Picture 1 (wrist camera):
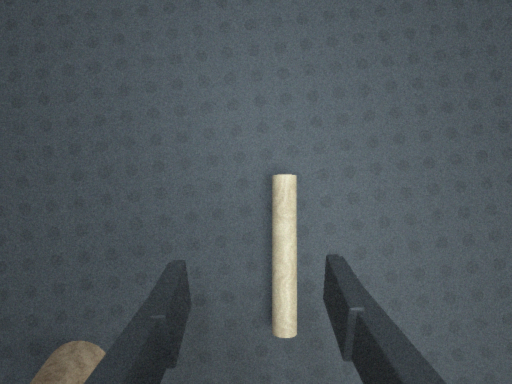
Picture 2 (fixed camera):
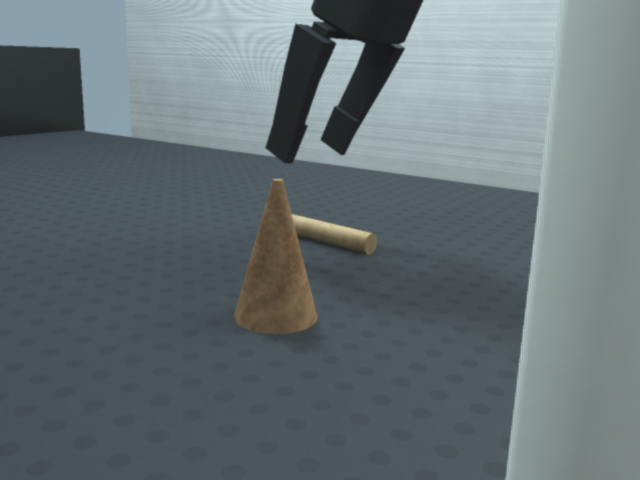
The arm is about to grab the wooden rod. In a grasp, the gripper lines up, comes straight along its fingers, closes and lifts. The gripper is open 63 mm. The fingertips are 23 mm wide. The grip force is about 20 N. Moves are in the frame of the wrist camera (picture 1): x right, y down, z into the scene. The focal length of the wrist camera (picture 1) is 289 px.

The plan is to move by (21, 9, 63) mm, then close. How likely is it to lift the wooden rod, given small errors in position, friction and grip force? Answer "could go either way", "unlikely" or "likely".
could go either way

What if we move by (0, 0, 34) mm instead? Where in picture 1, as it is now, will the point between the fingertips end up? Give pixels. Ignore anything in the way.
(256, 262)

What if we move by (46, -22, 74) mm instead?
(320, 218)

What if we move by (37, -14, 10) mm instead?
(331, 246)

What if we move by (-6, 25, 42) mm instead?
(247, 300)
